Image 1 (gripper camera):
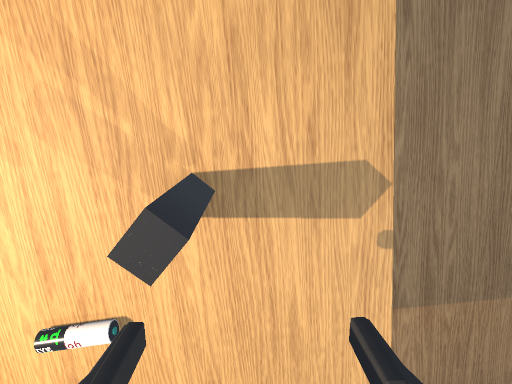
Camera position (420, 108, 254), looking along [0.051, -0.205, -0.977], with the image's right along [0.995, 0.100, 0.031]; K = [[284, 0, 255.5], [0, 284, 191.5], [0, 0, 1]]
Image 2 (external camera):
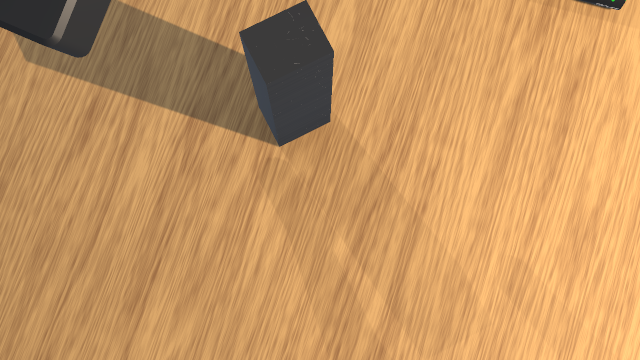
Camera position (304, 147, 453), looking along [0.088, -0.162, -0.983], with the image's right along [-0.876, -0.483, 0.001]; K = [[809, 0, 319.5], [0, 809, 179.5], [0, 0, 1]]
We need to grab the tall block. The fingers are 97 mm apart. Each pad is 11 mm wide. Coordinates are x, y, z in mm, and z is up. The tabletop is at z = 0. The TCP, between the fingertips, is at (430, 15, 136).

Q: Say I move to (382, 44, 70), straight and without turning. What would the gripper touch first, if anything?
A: Nothing
